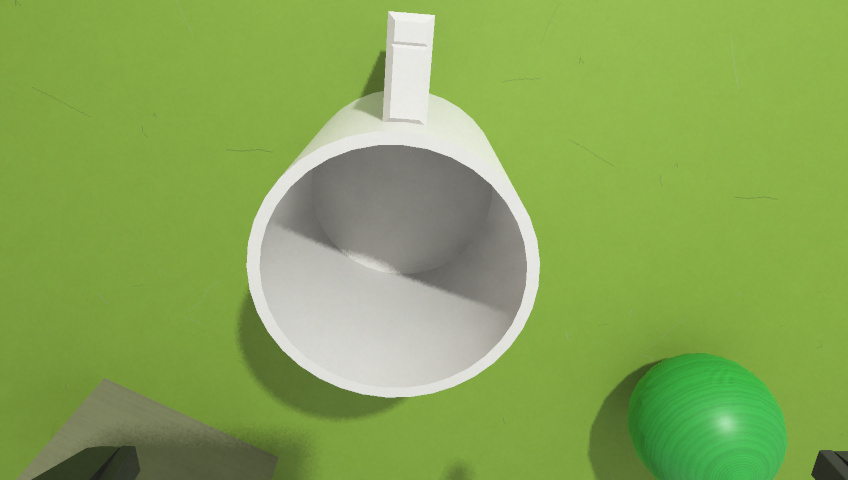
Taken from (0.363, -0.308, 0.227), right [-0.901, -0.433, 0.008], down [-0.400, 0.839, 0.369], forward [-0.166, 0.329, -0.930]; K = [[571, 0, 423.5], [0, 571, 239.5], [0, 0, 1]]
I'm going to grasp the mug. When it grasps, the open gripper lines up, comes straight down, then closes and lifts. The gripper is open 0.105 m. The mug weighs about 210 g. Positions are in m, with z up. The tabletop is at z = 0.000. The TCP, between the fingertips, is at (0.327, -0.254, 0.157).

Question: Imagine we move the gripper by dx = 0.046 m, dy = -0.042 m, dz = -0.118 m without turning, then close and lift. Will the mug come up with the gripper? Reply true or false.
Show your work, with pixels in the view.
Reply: Open fingertips: (202, 34) and (542, 39)
Their height above the table: 0.040 m
Way in: clear.
The fingers overlap it by 0.033 m from their tips.
Width at the pads: 0.011 m
Once gripped, the pads press on it head-on.
Weight: about 210 g
Center of mass: (400, 201), 0.054 m horizontally from the middle of where it's gripped
The pads can hold that.
Answer: true
